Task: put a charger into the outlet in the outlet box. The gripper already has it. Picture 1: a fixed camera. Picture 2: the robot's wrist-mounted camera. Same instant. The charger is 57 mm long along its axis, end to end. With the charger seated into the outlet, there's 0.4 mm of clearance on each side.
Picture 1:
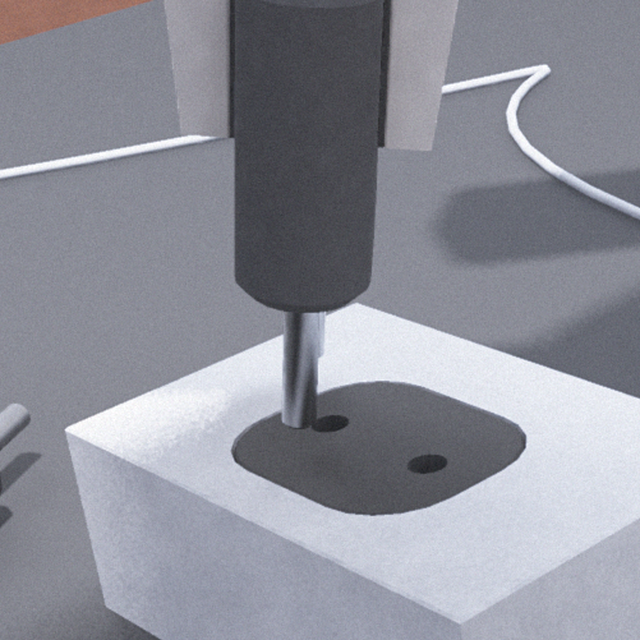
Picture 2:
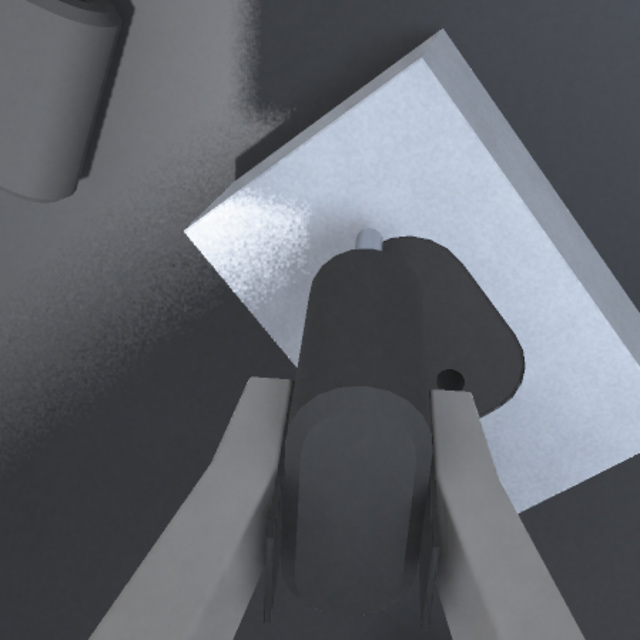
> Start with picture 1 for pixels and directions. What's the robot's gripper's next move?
Swing the charger's rear end 9.4° left and 3.6° away from the camera, pivoting on its tip. Roll it 42.2° counterclockwise, as seen from its rear end. Move the charger 8.3 mm right and 10.8 mm towards the camera. Then slide it straight in.
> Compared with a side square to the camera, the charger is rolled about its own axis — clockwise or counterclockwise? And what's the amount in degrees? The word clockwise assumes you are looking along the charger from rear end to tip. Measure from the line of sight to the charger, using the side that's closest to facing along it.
clockwise, 2.8°
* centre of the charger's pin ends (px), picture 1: (303, 388)
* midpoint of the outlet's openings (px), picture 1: (377, 443)
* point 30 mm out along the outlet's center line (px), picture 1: (345, 218)
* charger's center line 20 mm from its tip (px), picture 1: (307, 245)
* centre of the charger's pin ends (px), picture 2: (365, 291)
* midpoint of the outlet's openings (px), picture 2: (418, 341)
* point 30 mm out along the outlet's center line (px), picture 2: (390, 433)
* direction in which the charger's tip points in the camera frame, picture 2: [-0.02, -0.48, 0.88]
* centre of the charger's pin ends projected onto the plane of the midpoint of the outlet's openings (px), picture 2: (369, 281)
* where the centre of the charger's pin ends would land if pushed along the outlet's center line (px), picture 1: (308, 416)
